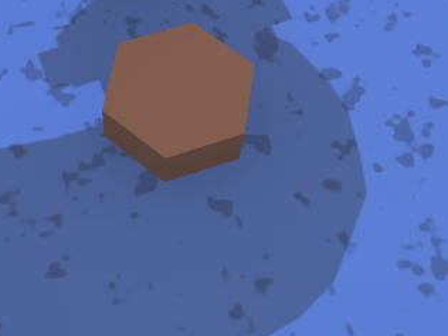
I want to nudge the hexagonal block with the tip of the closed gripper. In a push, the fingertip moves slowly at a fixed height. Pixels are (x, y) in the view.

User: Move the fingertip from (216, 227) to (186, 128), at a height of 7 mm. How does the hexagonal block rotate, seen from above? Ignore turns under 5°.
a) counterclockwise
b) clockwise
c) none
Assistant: c
